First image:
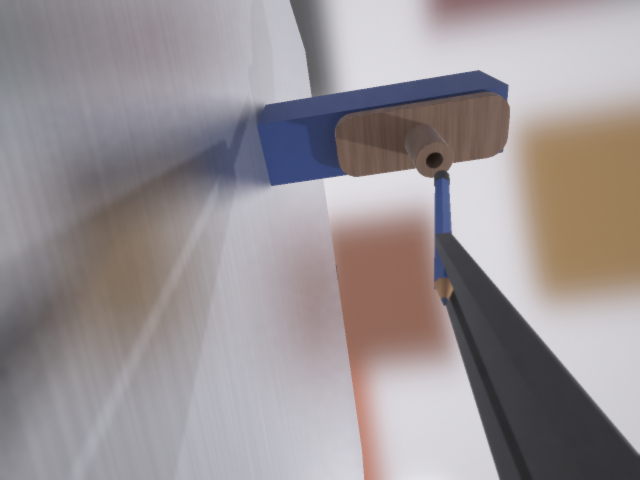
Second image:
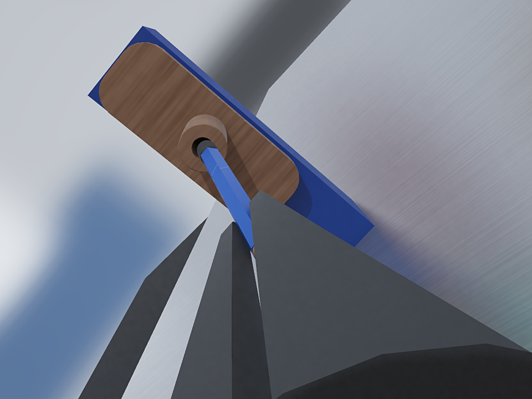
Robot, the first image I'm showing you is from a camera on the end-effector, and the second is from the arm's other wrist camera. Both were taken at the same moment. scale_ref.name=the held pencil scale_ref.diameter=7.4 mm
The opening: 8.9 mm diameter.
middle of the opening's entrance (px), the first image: [434, 160]
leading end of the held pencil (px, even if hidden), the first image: [441, 176]
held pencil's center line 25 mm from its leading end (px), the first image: [442, 201]
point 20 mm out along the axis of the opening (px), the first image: [445, 175]
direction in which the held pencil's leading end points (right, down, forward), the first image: [0.24, -0.56, 0.80]
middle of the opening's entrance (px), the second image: [202, 148]
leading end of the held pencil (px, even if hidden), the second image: [206, 148]
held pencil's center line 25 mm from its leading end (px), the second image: [219, 171]
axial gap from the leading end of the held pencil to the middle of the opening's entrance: 13.8 mm
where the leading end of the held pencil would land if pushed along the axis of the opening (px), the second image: [207, 142]
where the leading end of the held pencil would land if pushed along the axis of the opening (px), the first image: [434, 165]
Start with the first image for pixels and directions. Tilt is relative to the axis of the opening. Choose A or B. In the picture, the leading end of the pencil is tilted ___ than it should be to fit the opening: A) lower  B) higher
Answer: B
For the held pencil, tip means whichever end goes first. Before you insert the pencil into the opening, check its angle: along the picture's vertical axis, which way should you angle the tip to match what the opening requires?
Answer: Down
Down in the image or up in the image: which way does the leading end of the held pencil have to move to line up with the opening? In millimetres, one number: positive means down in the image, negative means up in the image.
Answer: -2.8
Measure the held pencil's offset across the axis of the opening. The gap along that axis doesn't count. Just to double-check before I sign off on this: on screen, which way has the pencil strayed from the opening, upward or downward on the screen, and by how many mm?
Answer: Downward, 2.8 mm
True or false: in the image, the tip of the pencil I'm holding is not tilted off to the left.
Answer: True
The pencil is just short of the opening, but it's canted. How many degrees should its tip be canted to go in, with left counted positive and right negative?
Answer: +14°
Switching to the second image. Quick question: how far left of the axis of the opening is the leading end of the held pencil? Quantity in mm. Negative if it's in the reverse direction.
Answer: -1.8
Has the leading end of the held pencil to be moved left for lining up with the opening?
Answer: yes
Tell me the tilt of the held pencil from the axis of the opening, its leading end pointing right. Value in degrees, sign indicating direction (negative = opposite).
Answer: -12
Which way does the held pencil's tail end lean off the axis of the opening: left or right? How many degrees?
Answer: 12 degrees right
